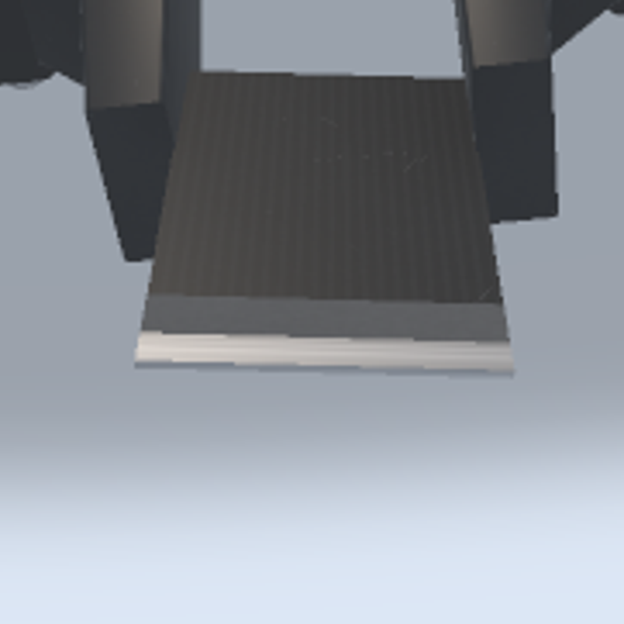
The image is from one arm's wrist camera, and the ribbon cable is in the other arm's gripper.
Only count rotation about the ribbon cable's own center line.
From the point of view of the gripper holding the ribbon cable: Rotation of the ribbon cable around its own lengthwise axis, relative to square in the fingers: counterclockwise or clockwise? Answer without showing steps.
Counterclockwise

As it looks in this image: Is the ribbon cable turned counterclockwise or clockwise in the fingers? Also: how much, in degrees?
9 deg clockwise

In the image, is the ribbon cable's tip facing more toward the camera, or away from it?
Toward
